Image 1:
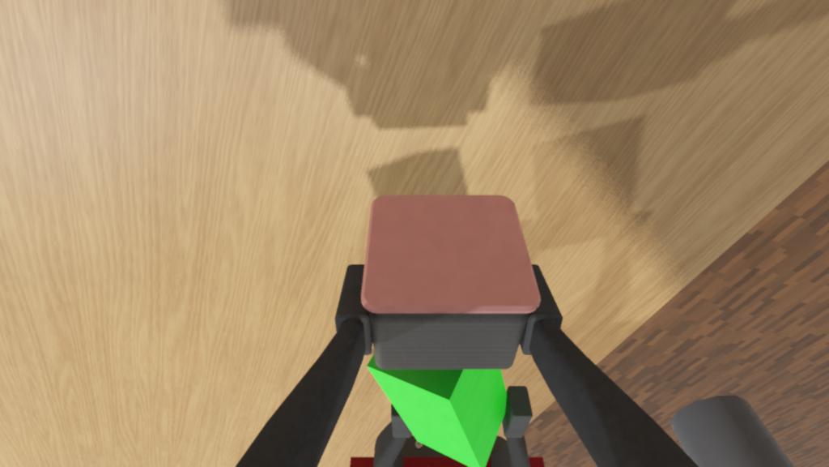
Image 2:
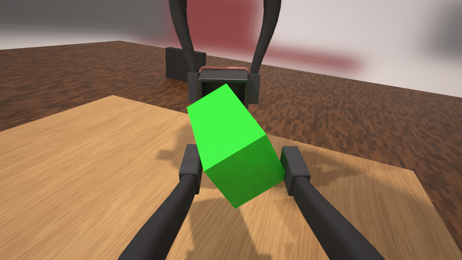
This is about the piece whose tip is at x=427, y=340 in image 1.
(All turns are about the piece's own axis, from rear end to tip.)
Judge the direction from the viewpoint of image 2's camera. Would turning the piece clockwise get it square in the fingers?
Yes

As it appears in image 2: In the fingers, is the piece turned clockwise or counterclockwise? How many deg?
29 degrees counterclockwise

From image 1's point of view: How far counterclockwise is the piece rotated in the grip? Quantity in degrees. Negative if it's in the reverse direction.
-29
